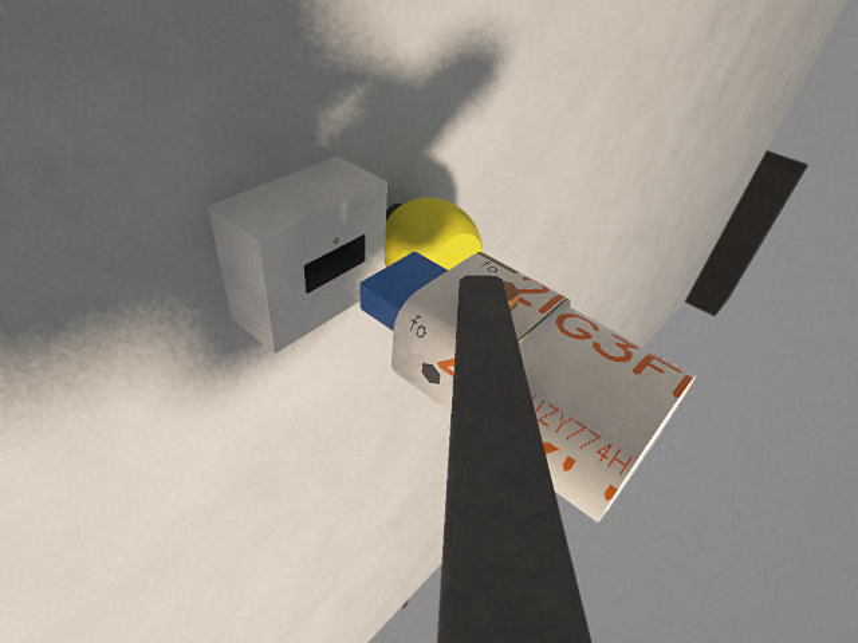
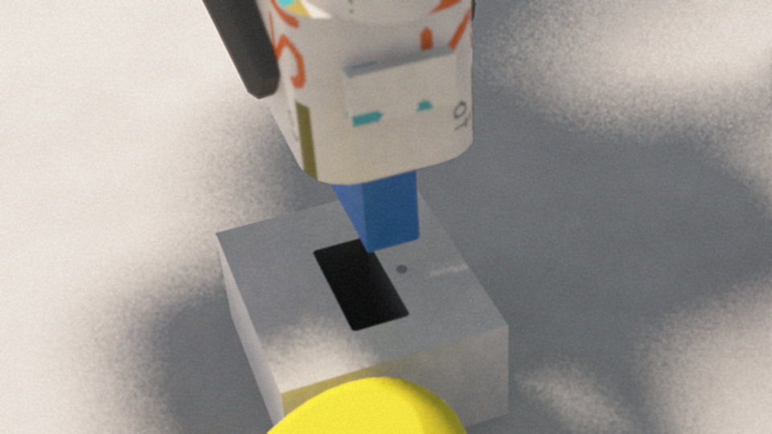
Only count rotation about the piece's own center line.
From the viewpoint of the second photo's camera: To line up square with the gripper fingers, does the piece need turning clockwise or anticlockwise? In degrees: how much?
anticlockwise, 7.4 degrees
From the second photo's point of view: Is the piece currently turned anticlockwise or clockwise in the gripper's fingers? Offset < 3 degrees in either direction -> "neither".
clockwise
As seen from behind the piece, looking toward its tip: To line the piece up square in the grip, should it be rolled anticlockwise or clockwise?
anticlockwise
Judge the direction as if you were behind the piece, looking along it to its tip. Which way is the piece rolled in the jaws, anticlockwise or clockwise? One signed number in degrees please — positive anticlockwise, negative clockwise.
-7.4
